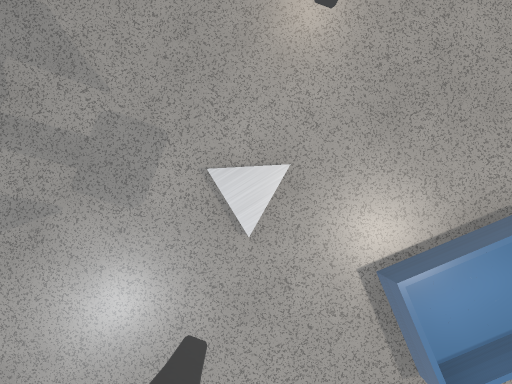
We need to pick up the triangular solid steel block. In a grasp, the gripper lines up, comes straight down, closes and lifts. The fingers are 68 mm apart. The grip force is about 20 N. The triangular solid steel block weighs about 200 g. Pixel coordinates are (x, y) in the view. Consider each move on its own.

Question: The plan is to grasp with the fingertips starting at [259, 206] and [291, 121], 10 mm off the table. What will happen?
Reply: A finger hits the triangular solid steel block on the way in.

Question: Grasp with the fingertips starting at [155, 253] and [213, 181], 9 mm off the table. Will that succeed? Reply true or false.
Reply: false
